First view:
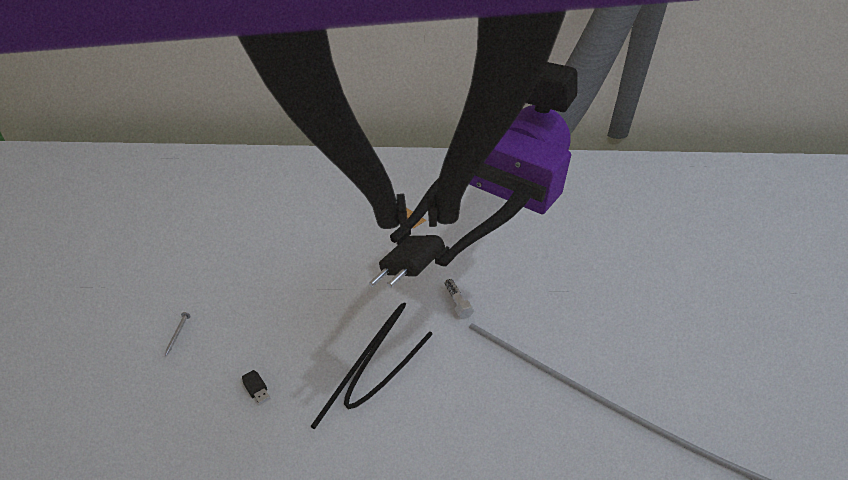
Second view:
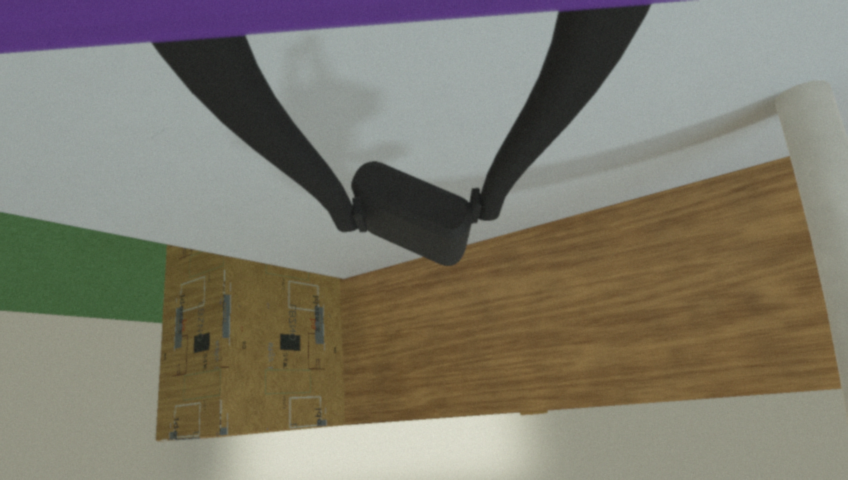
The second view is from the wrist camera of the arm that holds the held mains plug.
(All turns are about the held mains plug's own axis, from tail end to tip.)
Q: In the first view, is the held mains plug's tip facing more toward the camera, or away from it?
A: toward

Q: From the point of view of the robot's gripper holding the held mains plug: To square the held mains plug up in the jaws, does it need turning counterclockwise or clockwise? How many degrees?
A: counterclockwise, 29°

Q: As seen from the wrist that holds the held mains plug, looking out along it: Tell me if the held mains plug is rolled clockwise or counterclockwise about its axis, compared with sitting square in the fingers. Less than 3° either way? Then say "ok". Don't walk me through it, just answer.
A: clockwise
